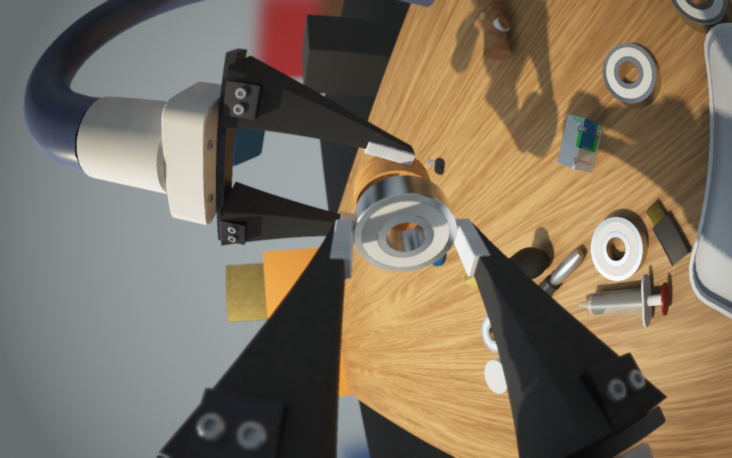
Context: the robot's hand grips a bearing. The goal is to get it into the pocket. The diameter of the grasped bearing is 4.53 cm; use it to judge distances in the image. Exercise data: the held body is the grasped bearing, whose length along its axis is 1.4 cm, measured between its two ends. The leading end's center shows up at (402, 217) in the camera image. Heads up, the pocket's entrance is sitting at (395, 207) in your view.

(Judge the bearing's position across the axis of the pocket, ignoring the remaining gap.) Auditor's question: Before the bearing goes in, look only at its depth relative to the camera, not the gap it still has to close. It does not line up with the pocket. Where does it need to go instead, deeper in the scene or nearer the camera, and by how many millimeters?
Deeper in the scene, 16 mm

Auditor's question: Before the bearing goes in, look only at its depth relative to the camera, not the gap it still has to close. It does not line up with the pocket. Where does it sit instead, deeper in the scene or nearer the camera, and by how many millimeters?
Nearer the camera, 16 mm

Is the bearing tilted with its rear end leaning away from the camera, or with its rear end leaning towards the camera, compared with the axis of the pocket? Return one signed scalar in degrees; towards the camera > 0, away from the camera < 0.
0

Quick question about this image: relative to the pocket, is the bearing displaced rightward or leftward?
It's displaced rightward.
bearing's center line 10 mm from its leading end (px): (405, 231)
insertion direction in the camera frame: [0.00, -0.66, 0.75]
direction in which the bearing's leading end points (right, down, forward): [0.00, -0.65, 0.76]
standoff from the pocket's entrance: 29 mm
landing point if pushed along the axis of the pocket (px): (397, 183)
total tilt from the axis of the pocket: 0 deg
